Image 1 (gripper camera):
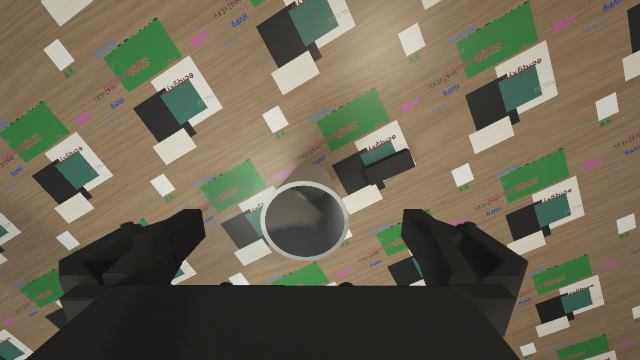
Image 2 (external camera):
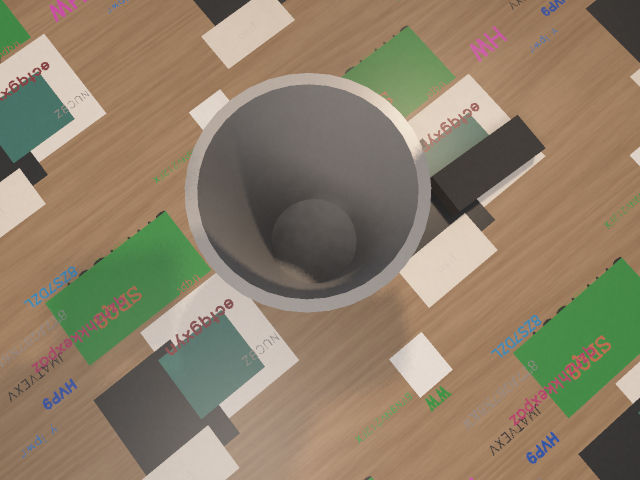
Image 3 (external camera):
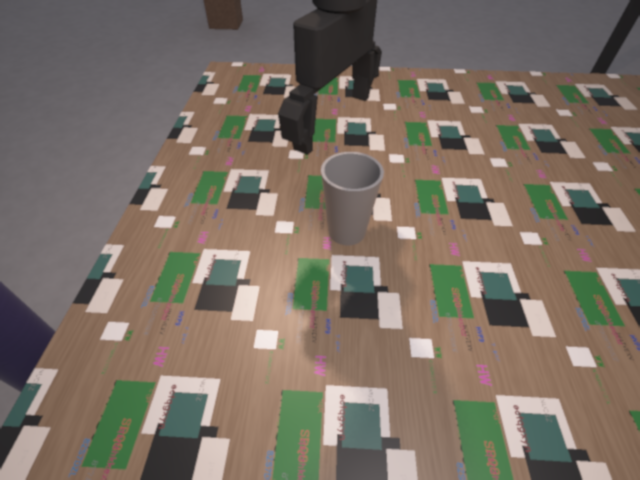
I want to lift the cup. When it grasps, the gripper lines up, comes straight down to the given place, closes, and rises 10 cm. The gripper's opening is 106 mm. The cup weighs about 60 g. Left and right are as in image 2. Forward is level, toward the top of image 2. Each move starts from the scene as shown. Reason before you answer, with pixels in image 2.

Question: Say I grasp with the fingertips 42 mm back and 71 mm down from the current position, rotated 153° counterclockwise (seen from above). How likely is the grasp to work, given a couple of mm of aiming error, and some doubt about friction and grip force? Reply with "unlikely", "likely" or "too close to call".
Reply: Open fingertips: [148, 205] and [466, 300]
Their height above the table: 77 mm
Way in: clear.
The fingers overlap it by 21 mm from their tips.
Width at the pads: 66 mm
Once gripped, the pads press on it about 15° from head-on.
Weight: about 60 g
Center of mass: [311, 223], 16 mm horizontally from the middle of where it's gripped
The pads can hold that.
Answer: likely

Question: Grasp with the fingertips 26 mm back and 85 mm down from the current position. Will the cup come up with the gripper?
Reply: Open fingertips: [158, 239] and [452, 185]
Their height above the table: 63 mm
Way in: clear.
The fingers overlap it by 36 mm from their tips.
Width at the pads: 70 mm
Once gripped, the pads press on it about 5° from head-on.
Weight: about 60 g
Center of mass: [311, 223], 1 mm horizontally from the middle of where it's gripped
The pads can hold that.
Answer: Yes

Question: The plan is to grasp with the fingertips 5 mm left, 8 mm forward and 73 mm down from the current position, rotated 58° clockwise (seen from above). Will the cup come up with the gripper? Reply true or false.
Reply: Open fingertips: [189, 4] and [400, 220]
Their height above the table: 75 mm
Way in: a finger hits the cup at [429, 209].
Answer: false

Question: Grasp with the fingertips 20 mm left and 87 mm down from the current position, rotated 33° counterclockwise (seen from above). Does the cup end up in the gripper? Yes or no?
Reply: Open fingertips: [141, 244] and [355, 53]
Their height above the table: 61 mm
Way in: clear.
The fingers overlap it by 37 mm from their tips.
They meet a corner or a slope.
That's too steep for friction to hold.
Answer: No

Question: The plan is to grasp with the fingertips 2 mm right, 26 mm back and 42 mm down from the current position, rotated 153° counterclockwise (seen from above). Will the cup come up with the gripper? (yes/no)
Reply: Open fingertips: [119, 124] and [505, 236]
Their height above the table: 106 mm
Way in: clear.
Between the pads: nothing. They close 7 mm short of it.
Answer: no

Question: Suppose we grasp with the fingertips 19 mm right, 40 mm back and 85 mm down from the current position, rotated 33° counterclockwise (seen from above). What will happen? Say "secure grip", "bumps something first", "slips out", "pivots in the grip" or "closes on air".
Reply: Open fingertips: [246, 358] and [464, 150]
Their height above the table: 63 mm
Way in: clear.
The fingers overlap it by 35 mm from their tips.
Width at the pads: 64 mm
Once gripped, the pads press on it about 20° from head-on.
Weight: about 60 g
Center of mass: [311, 223], 22 mm horizontally from the middle of where it's gripped
The pads can hold that.
Answer: secure grip
